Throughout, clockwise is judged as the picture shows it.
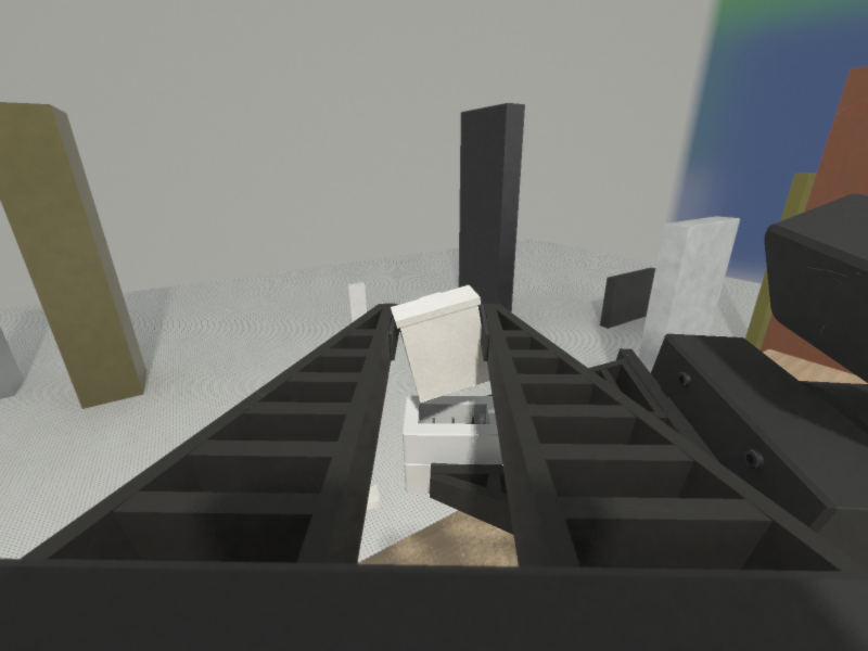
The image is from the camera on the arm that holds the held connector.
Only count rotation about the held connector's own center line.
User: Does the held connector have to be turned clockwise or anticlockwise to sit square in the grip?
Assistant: clockwise

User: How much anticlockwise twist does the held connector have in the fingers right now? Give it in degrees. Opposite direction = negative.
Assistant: 15
